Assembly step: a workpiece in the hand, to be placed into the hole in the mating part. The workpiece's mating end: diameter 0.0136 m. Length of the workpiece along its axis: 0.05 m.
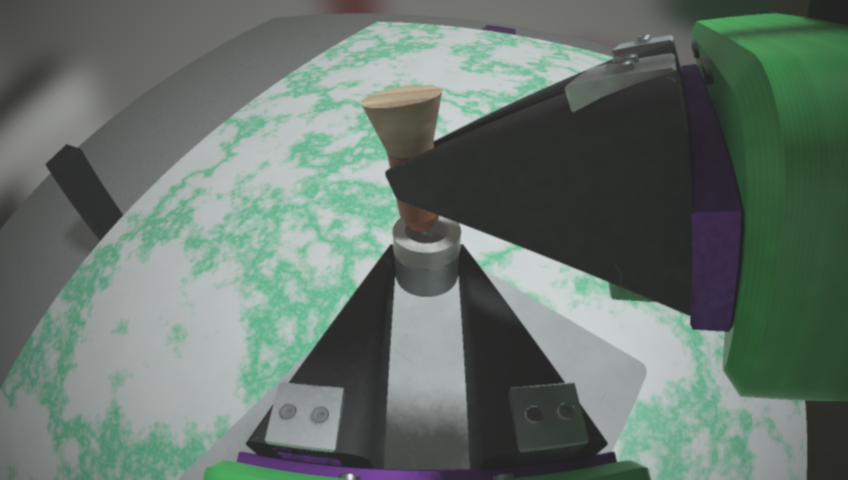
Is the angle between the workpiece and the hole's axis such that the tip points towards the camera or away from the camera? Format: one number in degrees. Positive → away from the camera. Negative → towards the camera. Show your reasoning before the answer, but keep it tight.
If it were straight, the workpiece would be seen about 53° from end-on
It's seen about 55° from end-on
Its rear end leans 55 - 53 = 2° away from the camera, so its tip points towards the camera
Final answer: -2
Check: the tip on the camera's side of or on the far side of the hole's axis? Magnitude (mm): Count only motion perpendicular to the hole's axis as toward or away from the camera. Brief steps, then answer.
Tip at (422, 226), hole at (426, 229)
Gap along the axis ≈ 0.6 mm
Pushed straight in, it lands at (422, 227)
Its miss has a component of 2.3 px away from the camera
Scale that way ≈ 1.61 px/mm
Offset = 2.3 / 1.61 = 1.4 mm
Final answer: 1.4 mm to the far side
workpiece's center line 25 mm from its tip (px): (412, 166)
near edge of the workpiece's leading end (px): (422, 231)
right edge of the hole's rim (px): (447, 229)
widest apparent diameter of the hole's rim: 41 px
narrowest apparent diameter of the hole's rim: 25 px
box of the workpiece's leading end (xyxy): [413, 221, 431, 232]
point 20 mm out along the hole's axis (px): (426, 183)
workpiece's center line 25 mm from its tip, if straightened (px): (422, 167)
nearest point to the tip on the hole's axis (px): (426, 228)
